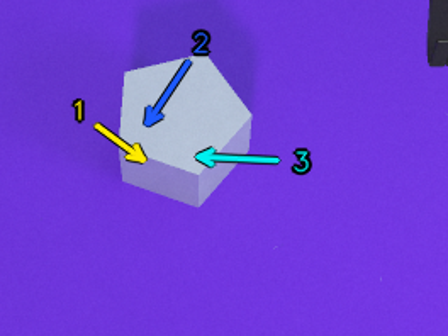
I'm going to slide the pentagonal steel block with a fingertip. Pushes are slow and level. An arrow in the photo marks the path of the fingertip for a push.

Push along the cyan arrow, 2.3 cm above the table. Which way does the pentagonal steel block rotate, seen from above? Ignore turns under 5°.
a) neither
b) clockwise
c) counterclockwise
b
